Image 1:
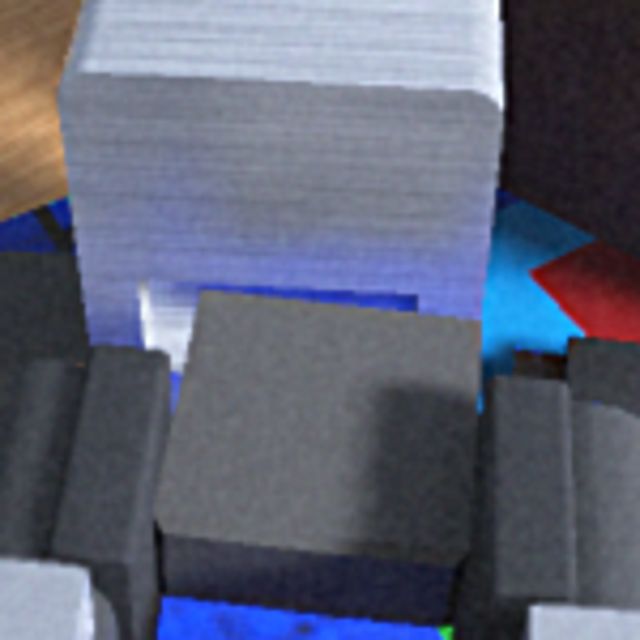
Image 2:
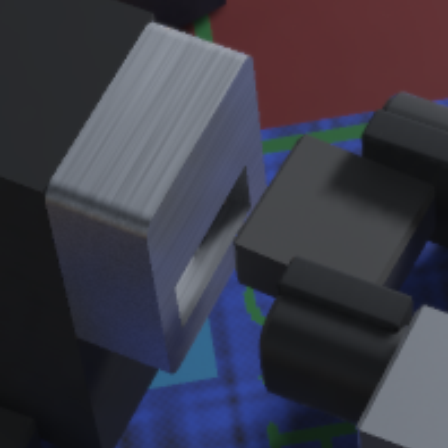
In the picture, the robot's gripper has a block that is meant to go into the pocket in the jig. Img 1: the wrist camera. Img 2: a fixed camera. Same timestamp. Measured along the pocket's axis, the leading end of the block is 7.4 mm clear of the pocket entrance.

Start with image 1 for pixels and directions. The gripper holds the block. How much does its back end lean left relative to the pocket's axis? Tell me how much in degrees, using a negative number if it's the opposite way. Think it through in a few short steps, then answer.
Leading end at (338, 339)
20 mm back along its center line: (313, 529)
If it were straight, that would be at (323, 529)
The difference has a component of 10.3 px left
At about 12.64 px/mm, that's 10.3 / 12.64 = 0.8 mm
Its back end leans asin(0.8 / 20) = 2° that way, so its leading end points right
So: 2
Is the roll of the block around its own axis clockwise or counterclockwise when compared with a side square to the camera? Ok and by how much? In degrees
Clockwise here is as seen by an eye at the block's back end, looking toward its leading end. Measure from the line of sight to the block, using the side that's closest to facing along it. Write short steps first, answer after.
Across its leading end, its midline runs from (212, 325) to (464, 353)
Square to the camera, that would run from (212, 323) to (463, 355)
So it's rolled about 2° counterclockwise
So: 2° counterclockwise
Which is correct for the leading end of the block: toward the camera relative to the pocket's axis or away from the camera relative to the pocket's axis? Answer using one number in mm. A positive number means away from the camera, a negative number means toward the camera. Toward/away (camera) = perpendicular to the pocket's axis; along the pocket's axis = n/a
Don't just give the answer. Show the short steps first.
Image 1: leading end at (338, 339), pocket at (278, 334)
Image 2: leading end at (267, 205), pocket at (214, 246)
Let g be the gap along the axis, d the offset away from image 1's camera, and s the offset to the right in image 1
s ≈ 5.4 mm
In image 1 it looks -0.1 mm out along the axis: 0.75 g + 0.66 d - 0.02 s = -0.1
In image 2 it looks 5.7 mm out along the axis: 0.96 g + 0.25 d + 0.16 s = 5.7
Solving: g = 7.2 mm, d = -8.1 mm
So: -8.1
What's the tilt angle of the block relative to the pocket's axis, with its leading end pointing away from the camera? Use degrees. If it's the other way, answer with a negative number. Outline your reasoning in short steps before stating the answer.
If it were straight, the block would be seen about 49° from end-on
It's seen about 49° from end-on
Its back end leans 49 - 49 = 0°
So: 0
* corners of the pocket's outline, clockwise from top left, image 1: (137, 279), (419, 294), (411, 385), (147, 370)
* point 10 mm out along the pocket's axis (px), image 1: (269, 417)
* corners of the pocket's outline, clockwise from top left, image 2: (245, 163), (250, 207), (182, 329), (175, 287)
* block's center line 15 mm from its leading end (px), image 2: (349, 239)
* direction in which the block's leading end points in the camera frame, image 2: [-0.90, -0.34, 0.28]
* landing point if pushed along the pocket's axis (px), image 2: (226, 190)
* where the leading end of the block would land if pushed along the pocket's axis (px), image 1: (343, 278)
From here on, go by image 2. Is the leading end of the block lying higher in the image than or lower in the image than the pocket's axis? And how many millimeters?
9.1 mm higher
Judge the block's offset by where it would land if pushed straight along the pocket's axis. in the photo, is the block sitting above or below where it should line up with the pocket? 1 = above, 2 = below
1
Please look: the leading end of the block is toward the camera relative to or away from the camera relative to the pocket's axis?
toward
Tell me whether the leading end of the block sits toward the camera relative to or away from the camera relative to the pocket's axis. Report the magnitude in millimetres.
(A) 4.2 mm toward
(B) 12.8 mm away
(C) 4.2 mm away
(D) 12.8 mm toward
A
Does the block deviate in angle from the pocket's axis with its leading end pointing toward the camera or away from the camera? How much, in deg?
1° away
